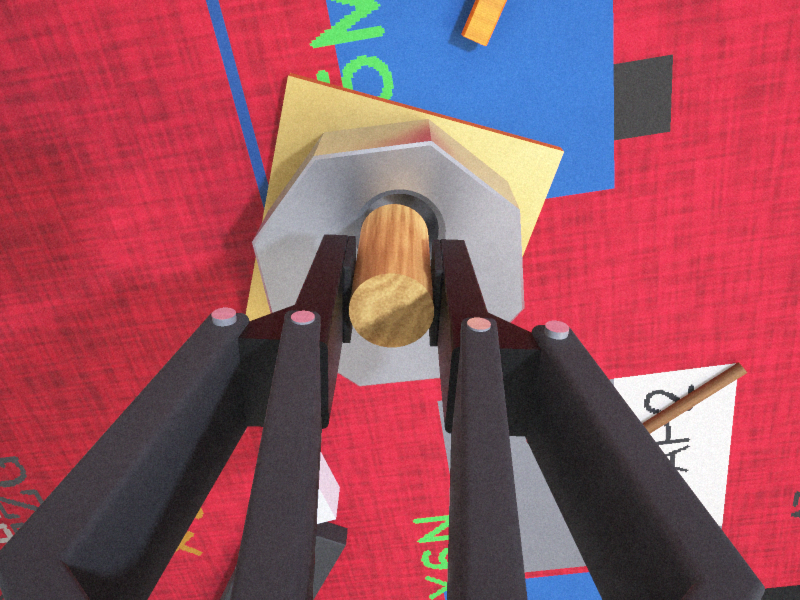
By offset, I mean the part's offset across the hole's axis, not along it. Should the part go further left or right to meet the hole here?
right

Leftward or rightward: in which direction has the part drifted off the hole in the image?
Leftward
